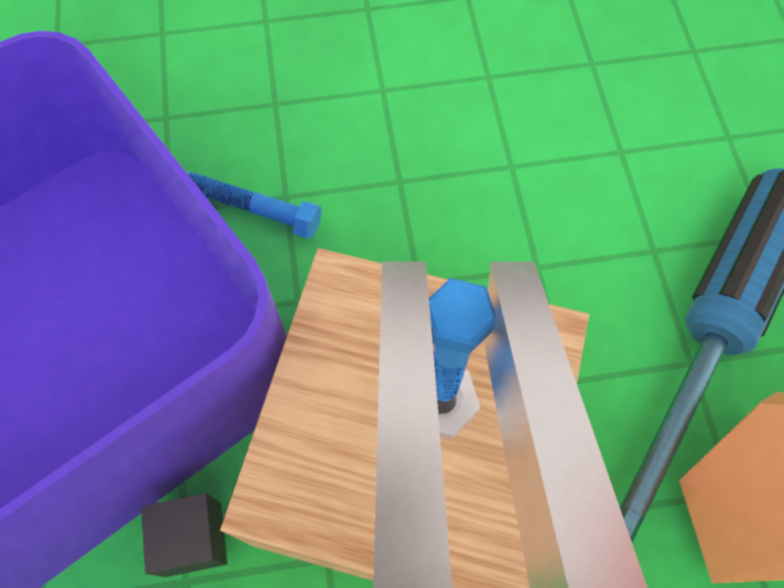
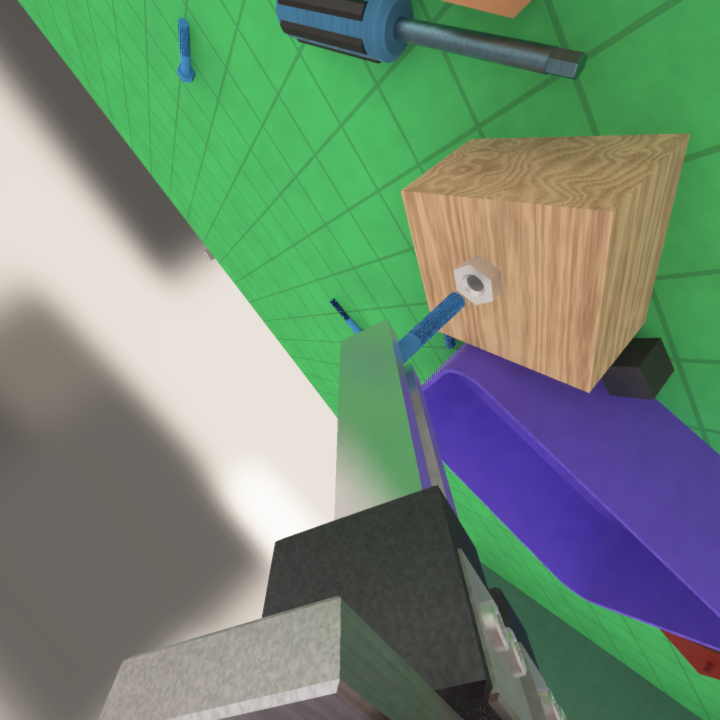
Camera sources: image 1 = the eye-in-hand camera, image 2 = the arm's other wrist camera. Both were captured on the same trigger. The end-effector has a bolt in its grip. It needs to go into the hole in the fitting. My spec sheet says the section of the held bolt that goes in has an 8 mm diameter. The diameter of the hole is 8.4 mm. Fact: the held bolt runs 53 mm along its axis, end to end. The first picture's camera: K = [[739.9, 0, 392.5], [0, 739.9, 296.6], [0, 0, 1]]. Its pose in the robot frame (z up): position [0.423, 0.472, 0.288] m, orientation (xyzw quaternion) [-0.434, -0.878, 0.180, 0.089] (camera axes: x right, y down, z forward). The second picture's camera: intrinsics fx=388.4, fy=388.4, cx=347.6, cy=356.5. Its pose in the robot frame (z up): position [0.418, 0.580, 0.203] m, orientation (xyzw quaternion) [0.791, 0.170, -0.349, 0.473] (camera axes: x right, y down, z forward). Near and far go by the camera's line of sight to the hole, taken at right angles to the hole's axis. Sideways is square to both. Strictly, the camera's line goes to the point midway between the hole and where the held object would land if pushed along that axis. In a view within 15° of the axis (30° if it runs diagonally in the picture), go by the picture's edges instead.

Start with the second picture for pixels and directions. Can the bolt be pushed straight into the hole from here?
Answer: Yes. It's lined up and straight, so guide it straight in.
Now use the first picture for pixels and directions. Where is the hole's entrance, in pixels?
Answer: [441, 397]
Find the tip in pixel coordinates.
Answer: [443, 386]
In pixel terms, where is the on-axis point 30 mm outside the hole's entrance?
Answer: [449, 362]
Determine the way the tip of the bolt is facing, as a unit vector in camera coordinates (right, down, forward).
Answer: [0.00, 0.39, 0.92]
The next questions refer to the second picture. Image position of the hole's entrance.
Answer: [472, 285]
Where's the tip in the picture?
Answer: [457, 299]
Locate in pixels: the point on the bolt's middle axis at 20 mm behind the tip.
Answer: [426, 328]
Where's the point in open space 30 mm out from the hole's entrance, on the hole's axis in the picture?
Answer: [426, 328]
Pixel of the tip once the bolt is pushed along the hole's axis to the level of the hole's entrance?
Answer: [472, 285]
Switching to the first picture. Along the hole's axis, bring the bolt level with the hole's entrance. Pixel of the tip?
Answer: [441, 397]
